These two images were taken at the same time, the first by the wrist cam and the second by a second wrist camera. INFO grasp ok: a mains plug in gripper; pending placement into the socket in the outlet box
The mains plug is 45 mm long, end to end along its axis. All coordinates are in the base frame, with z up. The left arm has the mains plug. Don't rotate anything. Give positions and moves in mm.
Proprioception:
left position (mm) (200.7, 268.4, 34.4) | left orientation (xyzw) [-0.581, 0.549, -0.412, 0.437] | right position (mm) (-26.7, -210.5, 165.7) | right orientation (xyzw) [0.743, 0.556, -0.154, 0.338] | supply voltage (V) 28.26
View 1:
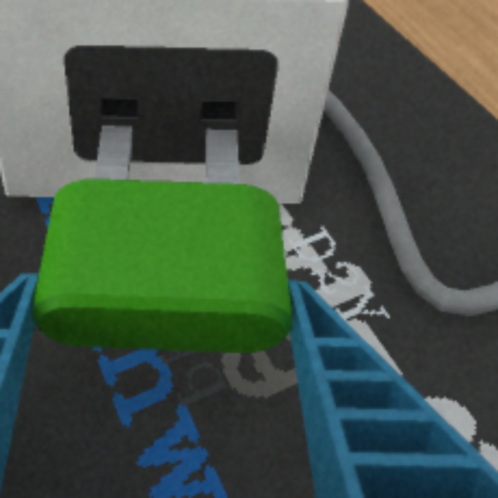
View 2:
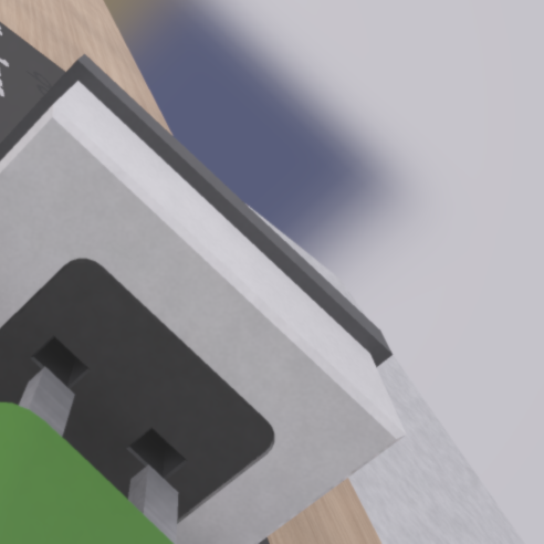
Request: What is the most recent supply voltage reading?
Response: 28.26 V
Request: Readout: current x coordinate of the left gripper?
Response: 200.7
